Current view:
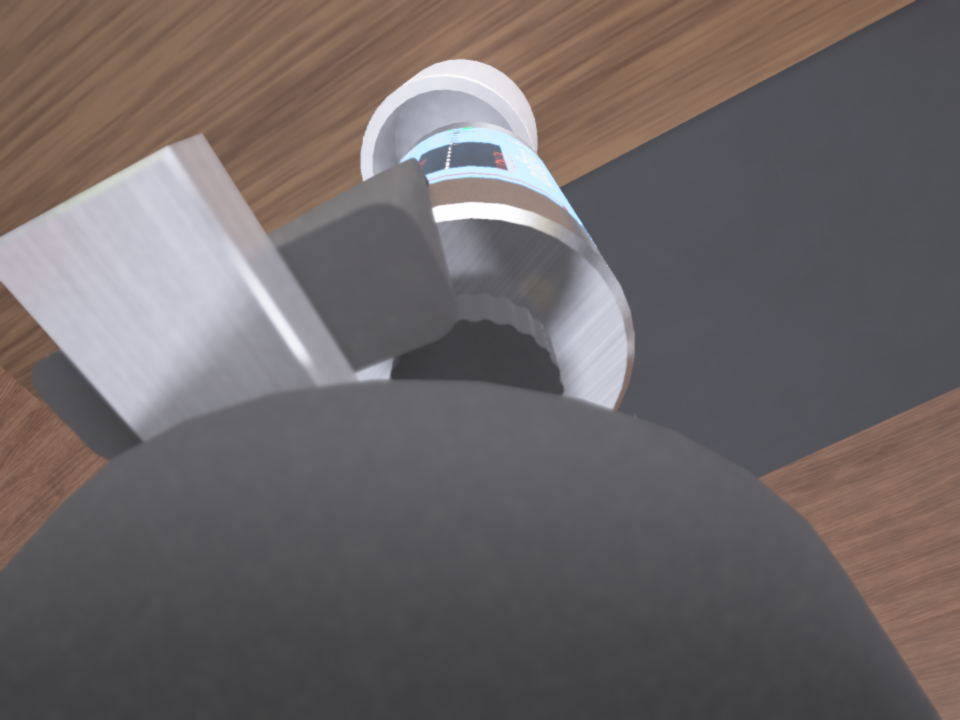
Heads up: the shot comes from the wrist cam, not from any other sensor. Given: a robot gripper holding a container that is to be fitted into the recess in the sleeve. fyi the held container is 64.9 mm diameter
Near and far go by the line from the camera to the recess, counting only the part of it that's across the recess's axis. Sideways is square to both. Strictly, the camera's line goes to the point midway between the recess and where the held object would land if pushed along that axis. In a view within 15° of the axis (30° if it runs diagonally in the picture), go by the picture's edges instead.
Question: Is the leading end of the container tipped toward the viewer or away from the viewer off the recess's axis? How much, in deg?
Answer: Away, 6°

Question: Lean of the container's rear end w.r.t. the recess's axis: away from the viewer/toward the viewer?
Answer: Toward

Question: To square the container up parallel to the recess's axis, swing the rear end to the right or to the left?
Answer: Left

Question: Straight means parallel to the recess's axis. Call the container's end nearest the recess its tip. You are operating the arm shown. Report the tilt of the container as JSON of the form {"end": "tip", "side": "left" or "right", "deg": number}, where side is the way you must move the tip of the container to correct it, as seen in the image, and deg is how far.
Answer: {"end": "tip", "side": "right", "deg": 4}

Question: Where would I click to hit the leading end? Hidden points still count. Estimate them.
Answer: (470,210)

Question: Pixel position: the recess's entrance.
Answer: (447,172)

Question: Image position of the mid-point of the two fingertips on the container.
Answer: (468,320)

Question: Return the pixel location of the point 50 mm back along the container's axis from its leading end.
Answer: (471,249)

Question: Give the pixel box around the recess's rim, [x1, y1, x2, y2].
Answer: [372, 89, 523, 244]

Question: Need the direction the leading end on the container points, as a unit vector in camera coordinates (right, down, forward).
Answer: [-0.01, -0.48, 0.88]

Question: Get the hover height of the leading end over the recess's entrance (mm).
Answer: 37 mm

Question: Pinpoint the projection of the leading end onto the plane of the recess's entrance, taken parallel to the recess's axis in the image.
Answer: (479,182)

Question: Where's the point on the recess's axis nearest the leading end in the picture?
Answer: (434,198)
